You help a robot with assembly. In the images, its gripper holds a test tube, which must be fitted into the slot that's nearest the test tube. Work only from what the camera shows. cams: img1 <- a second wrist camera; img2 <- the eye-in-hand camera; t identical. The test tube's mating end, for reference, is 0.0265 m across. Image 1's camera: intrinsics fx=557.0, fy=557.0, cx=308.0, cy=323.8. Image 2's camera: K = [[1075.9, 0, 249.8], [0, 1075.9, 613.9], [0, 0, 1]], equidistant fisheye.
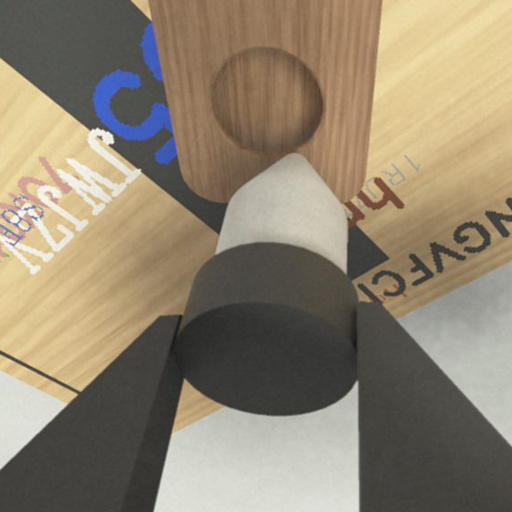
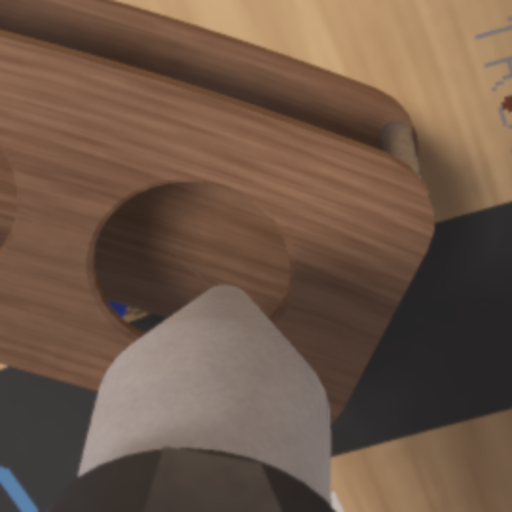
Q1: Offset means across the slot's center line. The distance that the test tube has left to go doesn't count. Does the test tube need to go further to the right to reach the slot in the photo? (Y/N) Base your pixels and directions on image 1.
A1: N
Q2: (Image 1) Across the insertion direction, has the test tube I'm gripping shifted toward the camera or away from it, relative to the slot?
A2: It has shifted away from the camera.
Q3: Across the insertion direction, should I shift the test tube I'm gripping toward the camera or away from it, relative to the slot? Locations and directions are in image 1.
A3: I should shift it toward the camera.
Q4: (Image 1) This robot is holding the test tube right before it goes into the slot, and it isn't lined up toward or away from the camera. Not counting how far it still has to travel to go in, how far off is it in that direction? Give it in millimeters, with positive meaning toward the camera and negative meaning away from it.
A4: -2.4 mm
